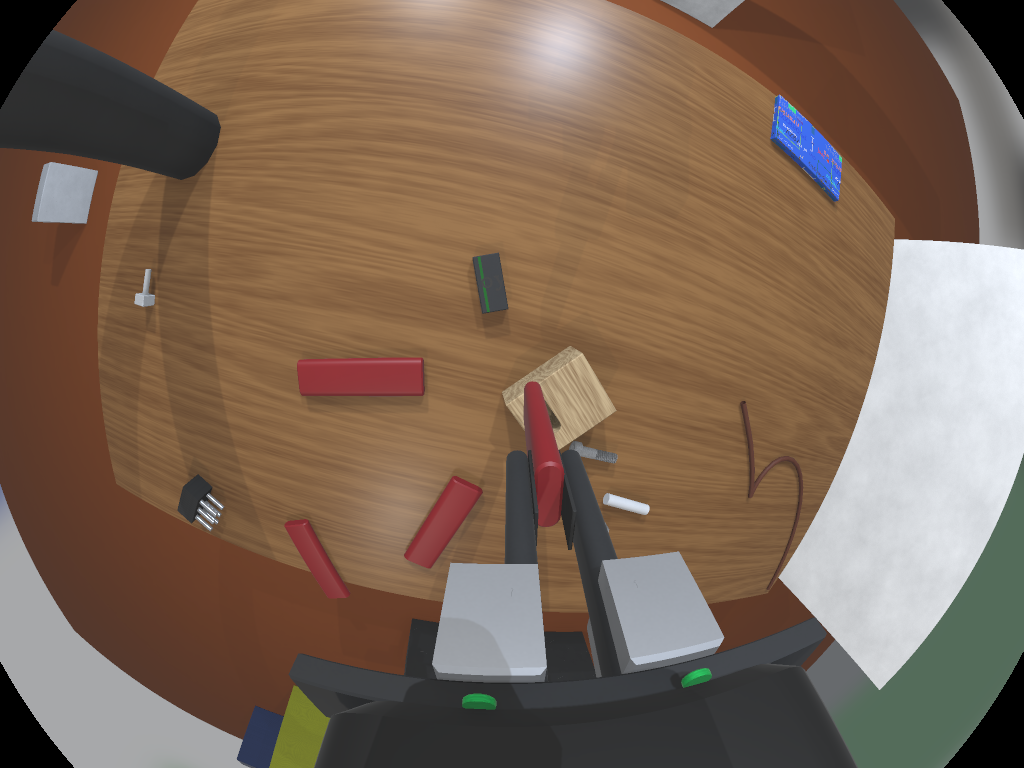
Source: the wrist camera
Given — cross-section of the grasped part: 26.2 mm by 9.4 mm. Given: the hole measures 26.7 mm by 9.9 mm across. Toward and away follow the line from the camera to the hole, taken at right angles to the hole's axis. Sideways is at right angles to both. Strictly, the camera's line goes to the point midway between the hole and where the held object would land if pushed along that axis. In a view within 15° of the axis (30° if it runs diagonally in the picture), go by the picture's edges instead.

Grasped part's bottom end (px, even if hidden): (532, 403)
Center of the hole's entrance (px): (546, 416)
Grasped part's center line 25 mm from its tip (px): (535, 420)
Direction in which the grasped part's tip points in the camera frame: [0.00, -0.29, 0.96]
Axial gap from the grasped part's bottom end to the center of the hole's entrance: 20.1 mm
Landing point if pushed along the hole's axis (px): (526, 393)
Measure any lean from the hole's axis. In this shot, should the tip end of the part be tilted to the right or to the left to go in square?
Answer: It should be tilted to the left.
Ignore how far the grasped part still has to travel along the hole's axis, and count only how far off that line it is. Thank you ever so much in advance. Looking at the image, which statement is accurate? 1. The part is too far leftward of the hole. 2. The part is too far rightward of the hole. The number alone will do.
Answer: 1
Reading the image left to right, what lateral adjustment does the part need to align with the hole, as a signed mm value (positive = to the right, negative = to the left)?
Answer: +3.6 mm
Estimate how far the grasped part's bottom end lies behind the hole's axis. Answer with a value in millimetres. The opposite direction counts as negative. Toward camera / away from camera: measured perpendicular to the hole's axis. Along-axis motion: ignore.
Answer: -19.4
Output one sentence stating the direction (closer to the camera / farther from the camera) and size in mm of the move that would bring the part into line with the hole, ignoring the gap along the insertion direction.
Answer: Move it 19.4 mm farther from the camera.
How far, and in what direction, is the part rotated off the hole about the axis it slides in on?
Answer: 34 degrees clockwise
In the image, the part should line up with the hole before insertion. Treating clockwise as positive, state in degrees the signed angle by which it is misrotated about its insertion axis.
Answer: +34°
